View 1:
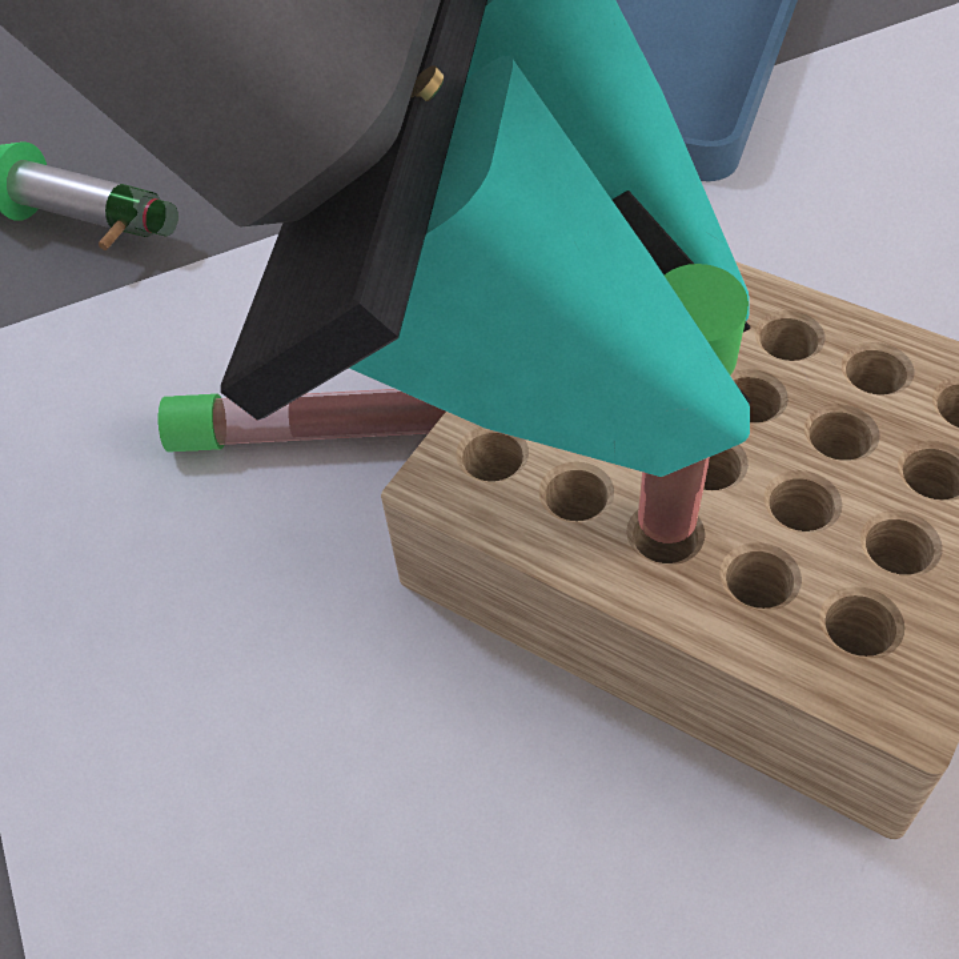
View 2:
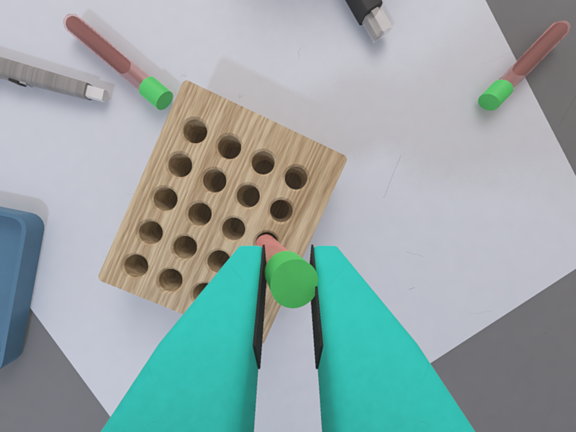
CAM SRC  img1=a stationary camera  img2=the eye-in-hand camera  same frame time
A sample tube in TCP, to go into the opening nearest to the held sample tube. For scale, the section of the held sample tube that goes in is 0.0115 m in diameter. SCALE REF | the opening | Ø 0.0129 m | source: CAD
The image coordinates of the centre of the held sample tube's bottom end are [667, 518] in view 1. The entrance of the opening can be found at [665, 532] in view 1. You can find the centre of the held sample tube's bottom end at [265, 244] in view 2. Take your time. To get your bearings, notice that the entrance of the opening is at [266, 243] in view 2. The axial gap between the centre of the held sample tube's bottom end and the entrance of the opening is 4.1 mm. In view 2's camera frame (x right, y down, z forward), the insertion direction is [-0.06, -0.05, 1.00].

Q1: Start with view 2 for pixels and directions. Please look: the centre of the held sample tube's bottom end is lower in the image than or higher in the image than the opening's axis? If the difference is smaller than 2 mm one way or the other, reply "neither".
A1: neither
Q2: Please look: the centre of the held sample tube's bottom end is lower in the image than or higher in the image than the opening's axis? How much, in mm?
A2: 0.0 mm
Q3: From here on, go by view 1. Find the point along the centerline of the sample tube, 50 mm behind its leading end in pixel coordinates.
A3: [688, 379]
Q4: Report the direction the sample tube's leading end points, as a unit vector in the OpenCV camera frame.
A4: [0.07, 0.47, 0.88]
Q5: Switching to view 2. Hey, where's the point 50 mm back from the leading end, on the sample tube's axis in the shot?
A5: [281, 266]
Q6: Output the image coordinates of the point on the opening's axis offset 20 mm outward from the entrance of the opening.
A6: [265, 250]
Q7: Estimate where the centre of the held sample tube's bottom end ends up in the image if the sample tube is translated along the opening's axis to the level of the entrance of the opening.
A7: [265, 243]
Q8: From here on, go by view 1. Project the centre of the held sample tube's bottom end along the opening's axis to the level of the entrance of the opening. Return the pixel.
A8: [665, 530]
